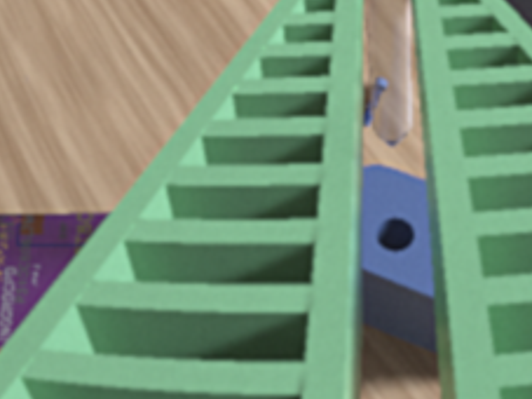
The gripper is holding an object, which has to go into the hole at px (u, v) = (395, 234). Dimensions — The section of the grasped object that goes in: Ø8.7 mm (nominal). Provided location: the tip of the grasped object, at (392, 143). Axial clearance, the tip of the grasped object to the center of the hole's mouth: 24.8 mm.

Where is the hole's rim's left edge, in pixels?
(375, 233)

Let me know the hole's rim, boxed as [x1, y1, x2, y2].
[375, 217, 414, 251]

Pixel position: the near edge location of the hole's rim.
(394, 251)

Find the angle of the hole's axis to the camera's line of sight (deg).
24.6

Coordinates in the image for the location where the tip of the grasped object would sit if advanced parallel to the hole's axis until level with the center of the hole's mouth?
(389, 191)

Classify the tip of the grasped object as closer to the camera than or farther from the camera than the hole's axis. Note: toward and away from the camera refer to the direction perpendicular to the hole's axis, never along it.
Farther

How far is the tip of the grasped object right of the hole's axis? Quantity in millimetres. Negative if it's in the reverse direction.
-2.3

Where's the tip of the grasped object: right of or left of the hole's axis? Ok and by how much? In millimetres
2.3 mm left

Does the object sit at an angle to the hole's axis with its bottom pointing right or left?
Right

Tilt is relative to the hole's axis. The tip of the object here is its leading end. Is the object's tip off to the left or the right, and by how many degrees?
The right, 3.0°
